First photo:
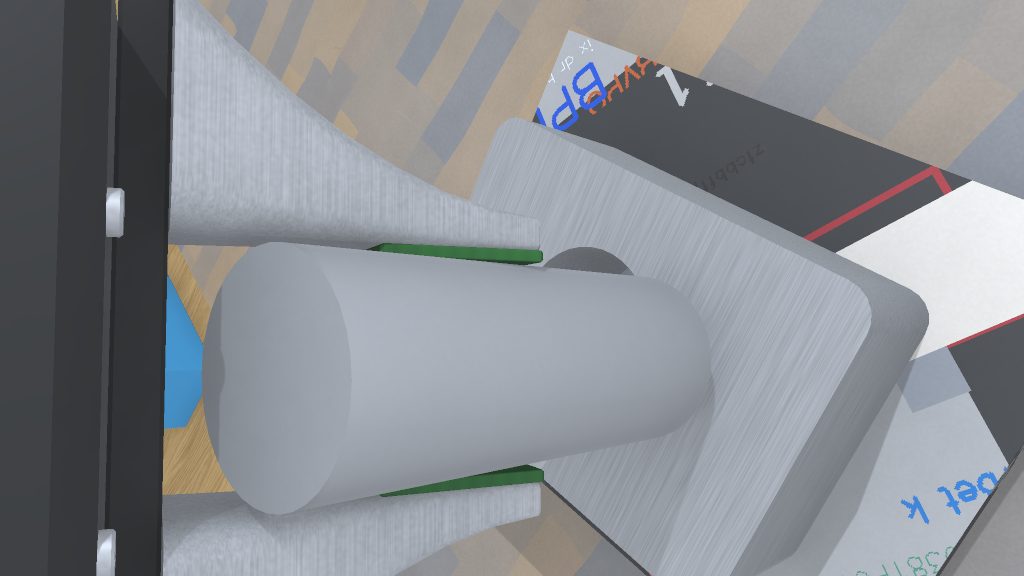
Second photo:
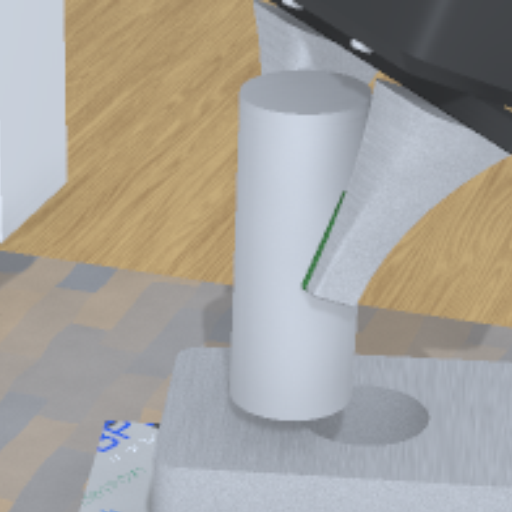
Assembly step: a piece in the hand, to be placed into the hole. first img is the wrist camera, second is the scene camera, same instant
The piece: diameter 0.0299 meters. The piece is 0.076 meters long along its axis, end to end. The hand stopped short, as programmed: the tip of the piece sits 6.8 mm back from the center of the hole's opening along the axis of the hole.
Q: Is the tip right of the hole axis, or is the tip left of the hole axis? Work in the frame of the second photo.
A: left
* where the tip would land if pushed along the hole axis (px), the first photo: (655, 356)
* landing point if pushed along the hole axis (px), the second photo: (289, 416)
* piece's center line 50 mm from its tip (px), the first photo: (439, 367)
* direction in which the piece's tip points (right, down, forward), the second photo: [0.03, 0.83, 0.56]

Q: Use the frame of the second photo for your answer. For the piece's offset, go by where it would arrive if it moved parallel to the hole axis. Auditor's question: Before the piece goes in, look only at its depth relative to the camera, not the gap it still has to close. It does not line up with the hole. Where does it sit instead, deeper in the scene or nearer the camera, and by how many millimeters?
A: Nearer the camera, 3 mm
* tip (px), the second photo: (290, 392)
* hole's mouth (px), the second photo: (363, 414)
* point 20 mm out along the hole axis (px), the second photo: (369, 341)
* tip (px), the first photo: (636, 357)
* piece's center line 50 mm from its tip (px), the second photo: (300, 200)
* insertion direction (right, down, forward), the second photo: [0.03, 0.83, 0.56]
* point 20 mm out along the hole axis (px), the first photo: (517, 323)
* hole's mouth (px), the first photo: (581, 324)

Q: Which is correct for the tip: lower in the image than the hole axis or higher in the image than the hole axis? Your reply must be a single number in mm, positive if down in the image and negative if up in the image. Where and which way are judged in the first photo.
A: 7
